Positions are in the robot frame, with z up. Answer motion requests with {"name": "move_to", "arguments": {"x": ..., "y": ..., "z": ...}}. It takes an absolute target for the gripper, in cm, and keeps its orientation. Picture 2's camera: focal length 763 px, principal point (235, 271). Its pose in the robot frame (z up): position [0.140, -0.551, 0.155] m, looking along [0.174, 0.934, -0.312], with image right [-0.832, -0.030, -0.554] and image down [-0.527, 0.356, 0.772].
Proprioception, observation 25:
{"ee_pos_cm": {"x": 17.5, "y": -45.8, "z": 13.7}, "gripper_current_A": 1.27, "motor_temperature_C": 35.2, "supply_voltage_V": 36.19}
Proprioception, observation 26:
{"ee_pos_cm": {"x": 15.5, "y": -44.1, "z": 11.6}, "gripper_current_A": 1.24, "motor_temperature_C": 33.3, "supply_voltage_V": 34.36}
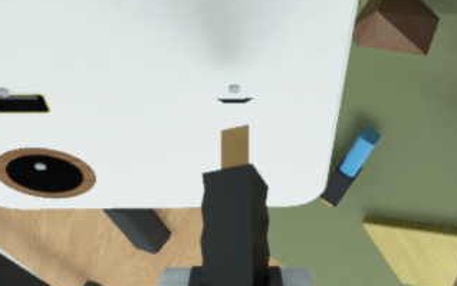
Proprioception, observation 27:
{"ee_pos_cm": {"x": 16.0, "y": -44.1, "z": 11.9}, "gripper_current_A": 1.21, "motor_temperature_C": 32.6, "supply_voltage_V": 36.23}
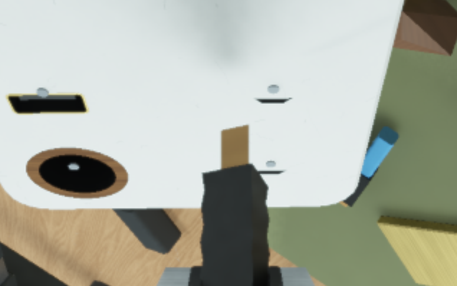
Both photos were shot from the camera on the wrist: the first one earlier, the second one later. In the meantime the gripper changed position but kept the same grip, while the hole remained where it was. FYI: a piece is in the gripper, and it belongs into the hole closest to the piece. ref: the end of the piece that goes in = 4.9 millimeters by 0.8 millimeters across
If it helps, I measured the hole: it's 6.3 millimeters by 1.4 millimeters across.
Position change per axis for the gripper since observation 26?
{"x": 0.5, "y": 0.0, "z": 0.3}

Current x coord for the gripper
16.0

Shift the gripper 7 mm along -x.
{"name": "move_to", "arguments": {"x": 15.3, "y": -44.1, "z": 11.9}}
